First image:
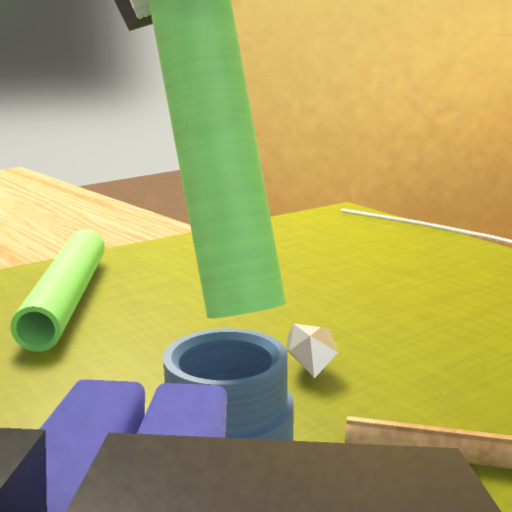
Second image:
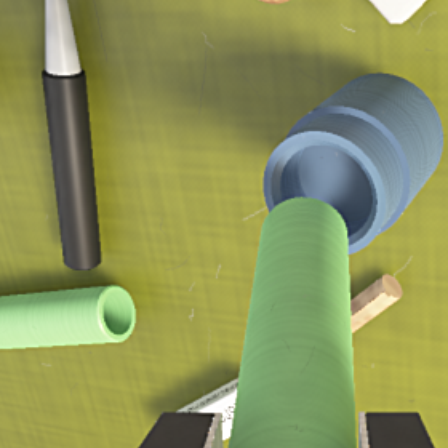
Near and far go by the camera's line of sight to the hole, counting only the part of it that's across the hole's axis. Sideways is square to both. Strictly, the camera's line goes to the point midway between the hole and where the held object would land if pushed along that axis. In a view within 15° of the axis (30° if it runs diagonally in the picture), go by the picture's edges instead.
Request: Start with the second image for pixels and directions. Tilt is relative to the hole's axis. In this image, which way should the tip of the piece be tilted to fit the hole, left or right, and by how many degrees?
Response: Right, 16 degrees

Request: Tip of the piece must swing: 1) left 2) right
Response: 2

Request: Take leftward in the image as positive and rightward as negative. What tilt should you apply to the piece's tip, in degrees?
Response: -16°

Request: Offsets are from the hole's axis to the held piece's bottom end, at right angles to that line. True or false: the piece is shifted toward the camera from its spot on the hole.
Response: False

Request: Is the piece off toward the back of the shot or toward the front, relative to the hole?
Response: Toward the back
